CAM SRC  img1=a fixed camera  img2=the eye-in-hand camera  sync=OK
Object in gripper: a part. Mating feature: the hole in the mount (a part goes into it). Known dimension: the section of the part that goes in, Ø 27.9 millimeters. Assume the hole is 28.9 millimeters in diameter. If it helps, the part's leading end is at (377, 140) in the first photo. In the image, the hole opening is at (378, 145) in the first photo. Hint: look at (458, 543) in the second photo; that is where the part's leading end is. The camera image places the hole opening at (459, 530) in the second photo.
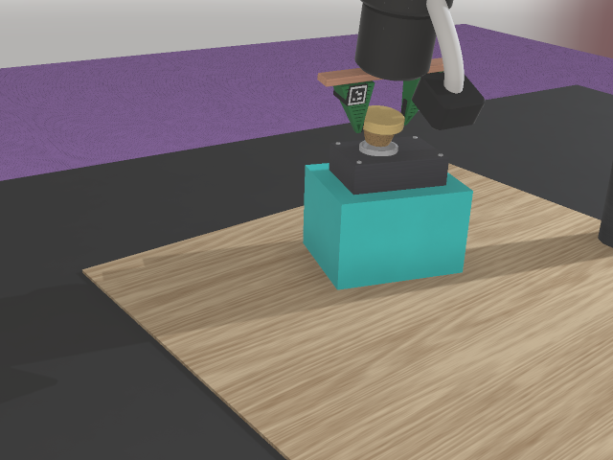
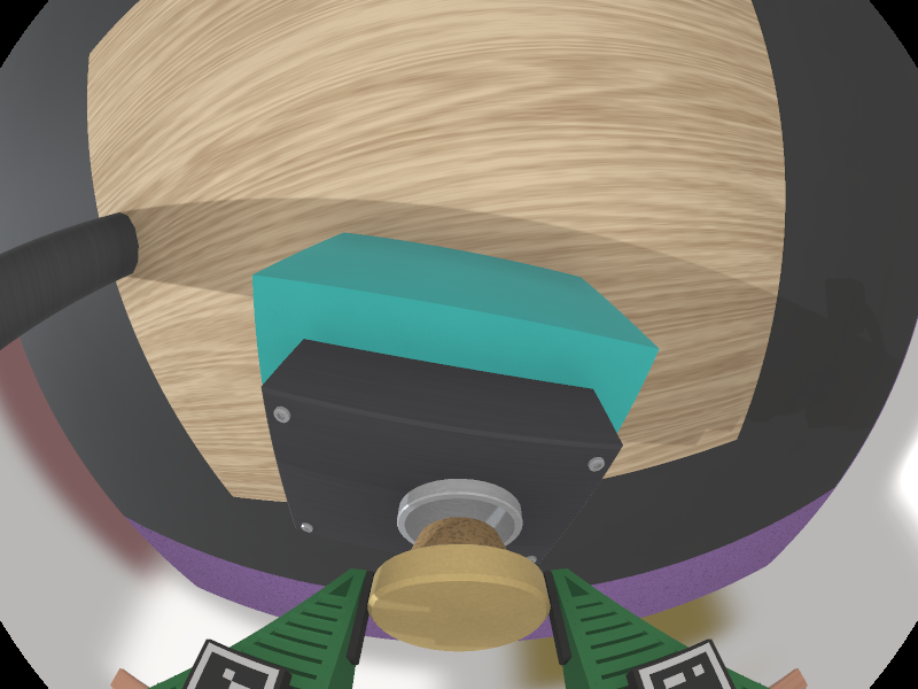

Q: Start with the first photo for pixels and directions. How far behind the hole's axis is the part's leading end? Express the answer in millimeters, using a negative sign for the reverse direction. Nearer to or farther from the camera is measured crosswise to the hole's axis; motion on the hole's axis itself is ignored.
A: 2.0
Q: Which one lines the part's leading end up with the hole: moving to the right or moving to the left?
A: right
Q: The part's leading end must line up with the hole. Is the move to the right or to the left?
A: right
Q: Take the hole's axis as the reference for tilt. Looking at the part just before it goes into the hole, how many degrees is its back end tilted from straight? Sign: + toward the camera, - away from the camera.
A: +9°
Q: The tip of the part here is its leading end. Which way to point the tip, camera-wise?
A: Toward the camera.
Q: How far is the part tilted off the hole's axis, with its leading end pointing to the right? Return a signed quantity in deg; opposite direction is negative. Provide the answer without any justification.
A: -5
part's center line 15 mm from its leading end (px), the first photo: (380, 125)
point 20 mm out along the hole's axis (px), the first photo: (380, 122)
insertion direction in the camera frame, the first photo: [-0.03, 0.91, 0.42]
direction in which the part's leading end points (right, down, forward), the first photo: [-0.10, 0.82, 0.56]
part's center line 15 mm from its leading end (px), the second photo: (458, 590)
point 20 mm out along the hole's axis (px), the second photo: (458, 599)
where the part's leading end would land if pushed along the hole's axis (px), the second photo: (459, 534)
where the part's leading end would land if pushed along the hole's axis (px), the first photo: (377, 144)
